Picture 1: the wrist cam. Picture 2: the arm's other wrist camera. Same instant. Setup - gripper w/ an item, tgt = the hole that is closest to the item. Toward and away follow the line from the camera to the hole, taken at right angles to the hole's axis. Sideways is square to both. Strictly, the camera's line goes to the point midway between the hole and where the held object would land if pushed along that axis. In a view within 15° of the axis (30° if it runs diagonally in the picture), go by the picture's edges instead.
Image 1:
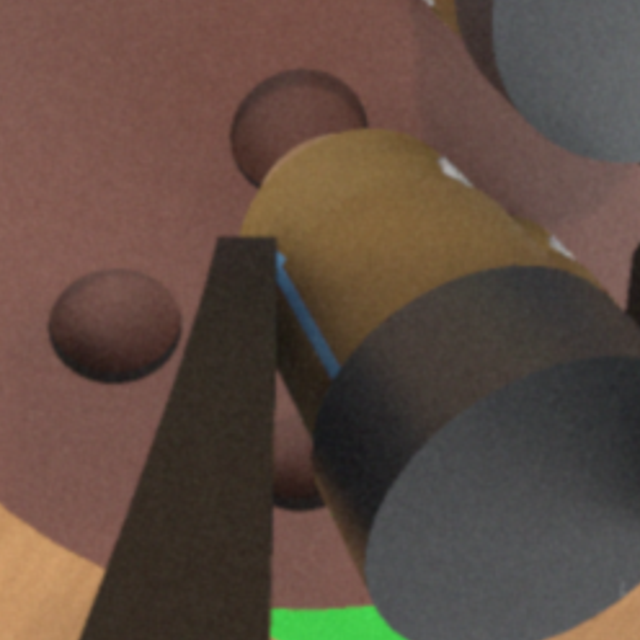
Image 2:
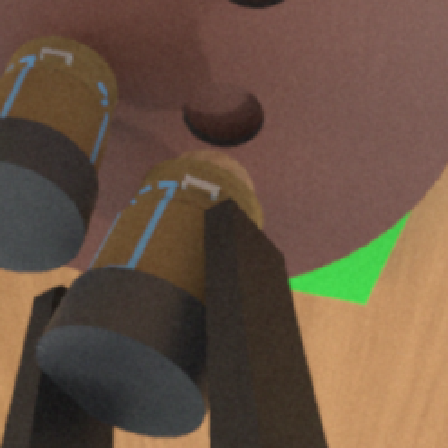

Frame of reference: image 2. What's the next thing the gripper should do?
Swing the item's rear end 11.1 deg right, pivoting on its tip. Then guide it straight in.
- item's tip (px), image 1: (328, 202)
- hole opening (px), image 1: (299, 136)
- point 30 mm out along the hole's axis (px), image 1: (344, 239)
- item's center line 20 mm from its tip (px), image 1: (399, 304)
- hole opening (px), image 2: (223, 116)
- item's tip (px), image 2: (212, 181)
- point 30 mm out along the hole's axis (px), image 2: (206, 215)
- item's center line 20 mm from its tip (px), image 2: (178, 255)
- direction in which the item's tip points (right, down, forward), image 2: [0.35, -0.68, 0.65]
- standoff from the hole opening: 0.0207 m
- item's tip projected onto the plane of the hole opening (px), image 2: (223, 116)
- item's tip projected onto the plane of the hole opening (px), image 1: (299, 136)

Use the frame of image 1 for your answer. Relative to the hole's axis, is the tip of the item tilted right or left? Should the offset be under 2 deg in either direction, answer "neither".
left

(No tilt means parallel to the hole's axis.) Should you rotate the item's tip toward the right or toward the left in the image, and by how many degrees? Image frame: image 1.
Toward the right, 6.6°
